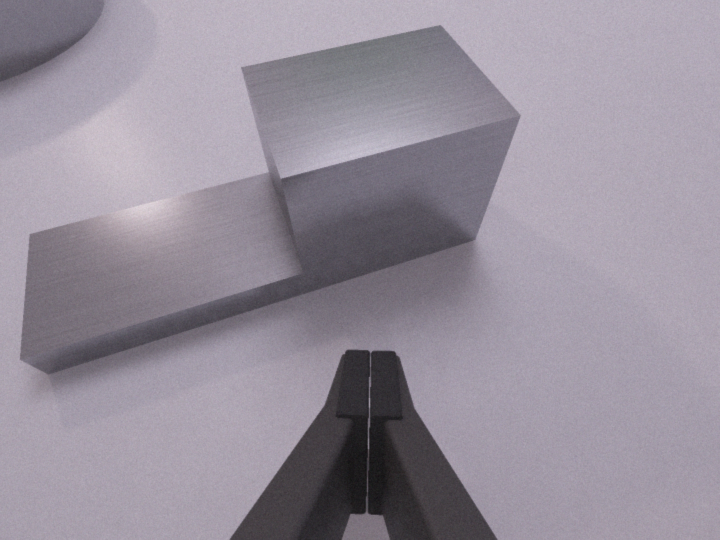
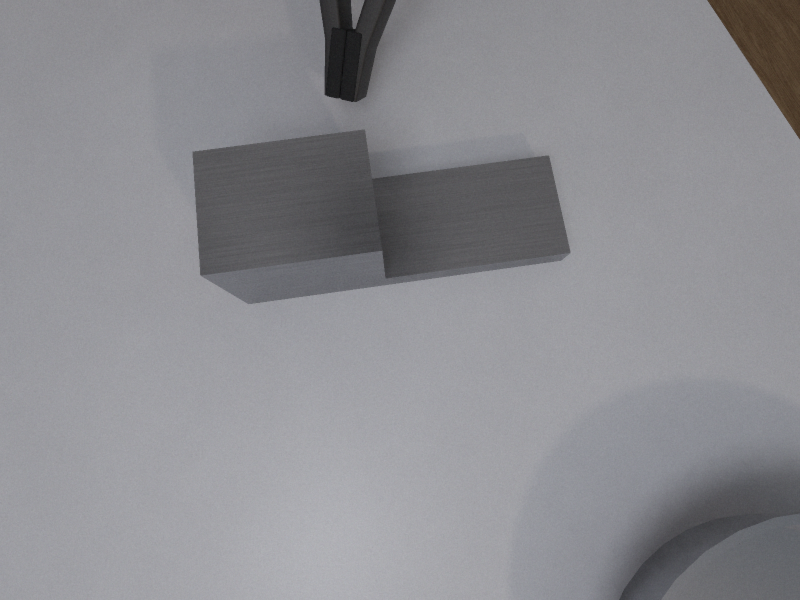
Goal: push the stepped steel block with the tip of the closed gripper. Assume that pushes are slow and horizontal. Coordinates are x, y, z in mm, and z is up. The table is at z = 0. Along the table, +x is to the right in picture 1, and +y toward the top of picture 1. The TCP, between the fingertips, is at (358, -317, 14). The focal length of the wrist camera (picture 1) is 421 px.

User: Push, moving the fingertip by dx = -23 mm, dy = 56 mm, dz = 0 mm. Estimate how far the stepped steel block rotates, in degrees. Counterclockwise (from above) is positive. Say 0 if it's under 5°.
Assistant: -21

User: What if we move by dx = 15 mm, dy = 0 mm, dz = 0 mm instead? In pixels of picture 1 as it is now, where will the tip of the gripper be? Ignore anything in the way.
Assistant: (426, 392)

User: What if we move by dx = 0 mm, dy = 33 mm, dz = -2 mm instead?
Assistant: (368, 292)

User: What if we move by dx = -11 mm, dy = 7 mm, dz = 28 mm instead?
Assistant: (319, 325)
